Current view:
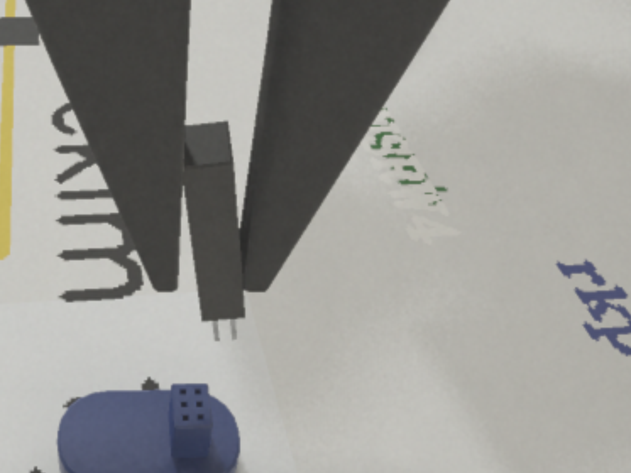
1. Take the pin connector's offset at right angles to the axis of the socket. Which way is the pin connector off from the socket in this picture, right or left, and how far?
Right, 3.2 mm
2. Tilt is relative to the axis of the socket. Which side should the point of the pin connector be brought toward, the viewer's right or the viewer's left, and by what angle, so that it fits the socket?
The viewer's left, 9.9°
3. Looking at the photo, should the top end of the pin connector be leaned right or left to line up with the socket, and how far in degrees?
Right, 9.9°
